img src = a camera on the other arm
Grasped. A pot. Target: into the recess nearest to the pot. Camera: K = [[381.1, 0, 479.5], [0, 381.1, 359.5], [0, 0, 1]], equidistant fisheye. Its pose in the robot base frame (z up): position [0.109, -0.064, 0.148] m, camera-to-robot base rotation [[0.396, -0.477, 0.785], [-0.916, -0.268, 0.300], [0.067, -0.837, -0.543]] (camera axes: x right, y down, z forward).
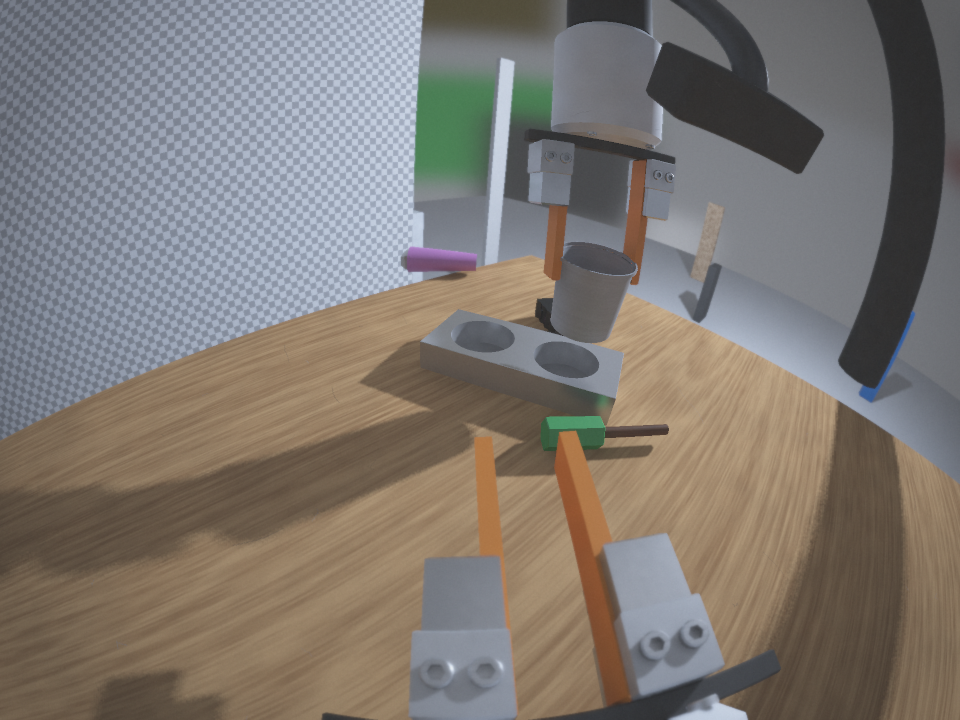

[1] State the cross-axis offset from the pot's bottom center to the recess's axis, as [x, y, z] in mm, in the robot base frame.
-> [-1.2, 4.2, 0.0]
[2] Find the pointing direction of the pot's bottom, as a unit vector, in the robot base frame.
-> [0.08, 0.04, -1.00]
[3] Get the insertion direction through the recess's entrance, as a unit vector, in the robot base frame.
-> [0.00, 0.00, -1.00]
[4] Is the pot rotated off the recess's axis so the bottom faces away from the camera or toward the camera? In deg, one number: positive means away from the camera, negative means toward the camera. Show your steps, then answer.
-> If it were straight, the pot would be seen about 65° from end-on
It's seen about 60° from end-on
Its rear end leans 65 - 60 = 5° toward the camera, so its bottom points away from the camera
Answer: 5
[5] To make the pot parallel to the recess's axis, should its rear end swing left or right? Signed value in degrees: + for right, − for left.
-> -2
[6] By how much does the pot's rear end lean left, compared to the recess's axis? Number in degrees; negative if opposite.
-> -2
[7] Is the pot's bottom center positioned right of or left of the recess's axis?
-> Right
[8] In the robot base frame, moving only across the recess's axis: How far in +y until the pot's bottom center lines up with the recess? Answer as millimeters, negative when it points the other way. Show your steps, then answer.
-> Move right ≈ -4.3 mm, along [0.09, -1.00, 0.00]
Move away from the camera ≈ -0.8 mm, along [1.00, 0.09, 0.00]
y: -4.3 × -1.0 + -0.8 × 0.09 = 4.2 mm
Answer: 4.2
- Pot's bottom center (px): (580, 324)
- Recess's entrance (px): (566, 358)
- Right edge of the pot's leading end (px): (610, 332)
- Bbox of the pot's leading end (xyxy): [550, 308, 610, 343]
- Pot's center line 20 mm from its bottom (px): (588, 296)
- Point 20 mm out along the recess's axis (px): (572, 331)
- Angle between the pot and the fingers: 13°
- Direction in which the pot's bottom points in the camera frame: [-0.07, 0.78, 0.62]
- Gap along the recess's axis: 25.4 mm
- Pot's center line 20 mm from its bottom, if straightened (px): (587, 295)
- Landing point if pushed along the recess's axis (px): (573, 359)
